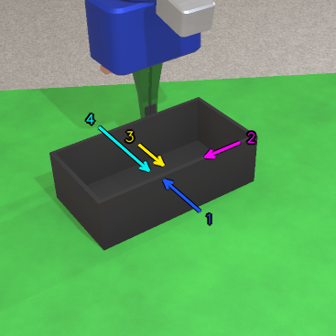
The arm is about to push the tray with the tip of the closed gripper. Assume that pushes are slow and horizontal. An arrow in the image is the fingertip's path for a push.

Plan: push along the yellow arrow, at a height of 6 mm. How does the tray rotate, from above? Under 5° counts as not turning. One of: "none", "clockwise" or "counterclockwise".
clockwise
